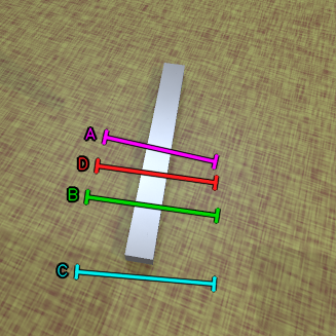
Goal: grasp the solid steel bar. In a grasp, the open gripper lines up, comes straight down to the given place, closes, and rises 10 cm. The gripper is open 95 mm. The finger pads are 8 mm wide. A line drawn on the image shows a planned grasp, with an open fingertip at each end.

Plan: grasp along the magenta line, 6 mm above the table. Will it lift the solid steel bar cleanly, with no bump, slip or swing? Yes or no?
Yes
